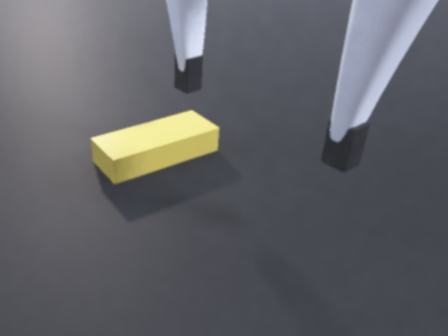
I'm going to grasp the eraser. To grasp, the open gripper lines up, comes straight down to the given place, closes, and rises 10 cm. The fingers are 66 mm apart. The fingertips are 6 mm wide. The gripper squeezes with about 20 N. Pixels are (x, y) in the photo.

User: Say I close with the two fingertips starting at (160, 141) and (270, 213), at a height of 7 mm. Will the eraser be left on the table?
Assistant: Yes.
